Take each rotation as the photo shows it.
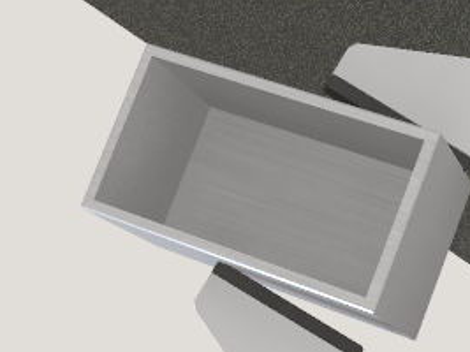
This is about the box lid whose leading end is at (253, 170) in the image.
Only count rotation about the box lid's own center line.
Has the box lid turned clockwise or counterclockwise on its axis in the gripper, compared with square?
Counterclockwise
